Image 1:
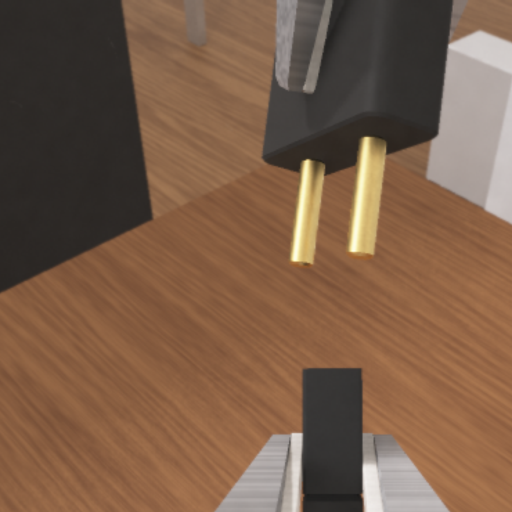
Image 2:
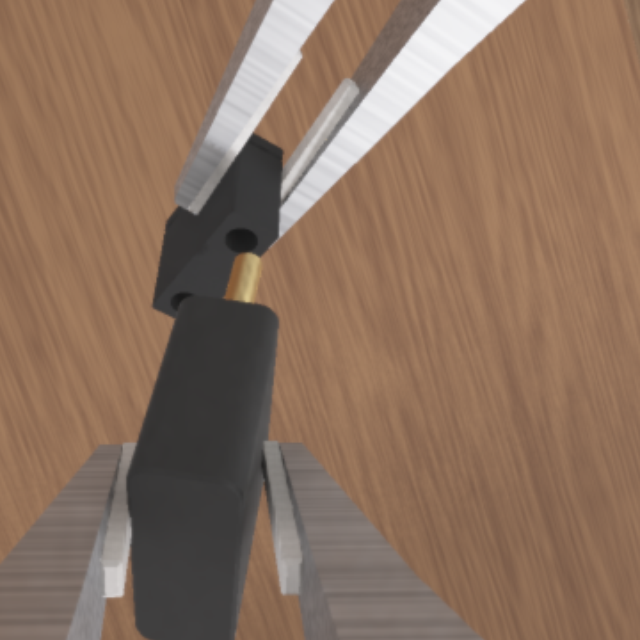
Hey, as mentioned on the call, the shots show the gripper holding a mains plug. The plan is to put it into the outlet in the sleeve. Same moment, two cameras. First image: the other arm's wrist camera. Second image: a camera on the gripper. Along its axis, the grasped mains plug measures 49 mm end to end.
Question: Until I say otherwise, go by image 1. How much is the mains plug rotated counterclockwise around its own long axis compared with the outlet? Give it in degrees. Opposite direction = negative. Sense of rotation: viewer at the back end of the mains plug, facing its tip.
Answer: 31

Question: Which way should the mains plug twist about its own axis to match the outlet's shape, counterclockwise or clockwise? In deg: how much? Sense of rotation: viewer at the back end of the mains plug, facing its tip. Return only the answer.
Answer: Clockwise, 31°

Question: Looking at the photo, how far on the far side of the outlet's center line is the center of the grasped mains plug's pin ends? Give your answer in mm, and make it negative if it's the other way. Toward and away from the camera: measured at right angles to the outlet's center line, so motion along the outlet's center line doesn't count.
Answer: -11.9

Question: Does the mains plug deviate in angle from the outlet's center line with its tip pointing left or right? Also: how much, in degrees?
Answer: Left, 7°

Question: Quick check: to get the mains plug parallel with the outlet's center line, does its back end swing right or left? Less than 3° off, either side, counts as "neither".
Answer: Left
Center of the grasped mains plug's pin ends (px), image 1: (328, 262)
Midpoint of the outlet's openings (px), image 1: (331, 370)
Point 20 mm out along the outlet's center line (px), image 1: (330, 259)
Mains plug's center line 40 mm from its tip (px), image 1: (356, 29)
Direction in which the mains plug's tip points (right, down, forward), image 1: [-0.12, 0.99, -0.07]
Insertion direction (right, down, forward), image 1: [0.00, 1.00, -0.07]
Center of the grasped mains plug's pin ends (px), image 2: (245, 308)
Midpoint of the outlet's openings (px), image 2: (212, 273)
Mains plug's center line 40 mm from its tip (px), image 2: (197, 512)
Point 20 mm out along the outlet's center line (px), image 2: (203, 357)
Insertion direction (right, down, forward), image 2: [0.08, -0.74, 0.67]
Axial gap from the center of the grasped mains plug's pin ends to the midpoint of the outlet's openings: 17.6 mm
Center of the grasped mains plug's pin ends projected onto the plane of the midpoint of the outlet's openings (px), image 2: (251, 233)
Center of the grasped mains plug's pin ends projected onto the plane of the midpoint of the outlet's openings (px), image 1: (328, 368)
